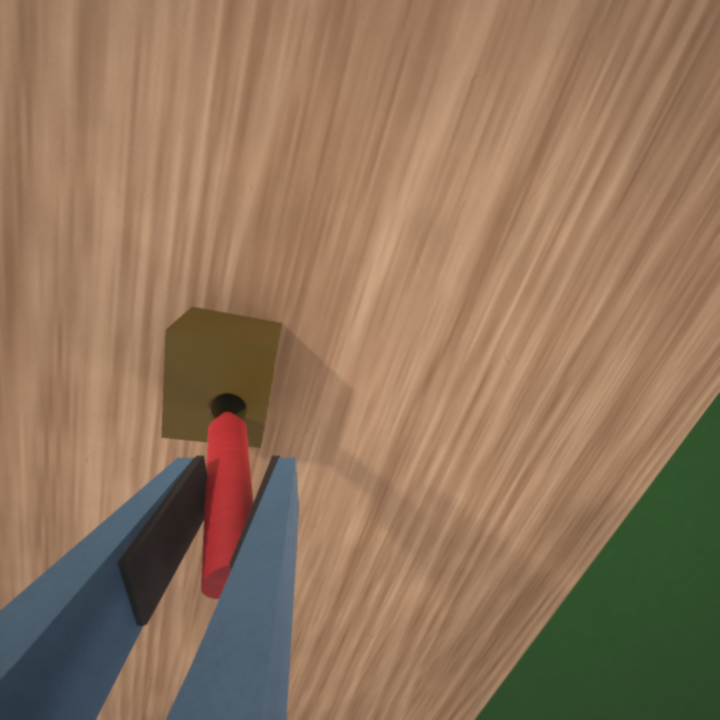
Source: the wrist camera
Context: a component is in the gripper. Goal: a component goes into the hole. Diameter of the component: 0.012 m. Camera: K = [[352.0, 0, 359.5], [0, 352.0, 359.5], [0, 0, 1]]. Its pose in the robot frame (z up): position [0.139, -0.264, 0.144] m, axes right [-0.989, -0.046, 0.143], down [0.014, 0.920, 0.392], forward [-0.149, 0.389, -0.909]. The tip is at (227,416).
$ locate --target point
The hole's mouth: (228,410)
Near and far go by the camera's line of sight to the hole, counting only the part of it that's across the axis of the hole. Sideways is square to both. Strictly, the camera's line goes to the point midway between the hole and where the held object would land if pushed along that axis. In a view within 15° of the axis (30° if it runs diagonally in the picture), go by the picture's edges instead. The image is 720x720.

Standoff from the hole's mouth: 3.4 mm
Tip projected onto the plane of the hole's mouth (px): (229,411)
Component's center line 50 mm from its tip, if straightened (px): (182,538)

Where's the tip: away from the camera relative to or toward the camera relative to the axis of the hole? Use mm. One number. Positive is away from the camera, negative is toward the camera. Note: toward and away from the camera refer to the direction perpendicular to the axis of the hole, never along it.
+0.6

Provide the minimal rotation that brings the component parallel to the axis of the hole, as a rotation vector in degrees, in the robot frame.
[6, 11, 0]

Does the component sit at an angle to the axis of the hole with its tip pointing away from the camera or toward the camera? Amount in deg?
Toward, 2 degrees

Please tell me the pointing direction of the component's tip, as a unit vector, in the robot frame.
[0.19, -0.11, -0.98]

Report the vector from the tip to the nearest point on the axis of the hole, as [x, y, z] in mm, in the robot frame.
[0.2, -0.7, 0.0]

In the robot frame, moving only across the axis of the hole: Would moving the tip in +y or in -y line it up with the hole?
-y
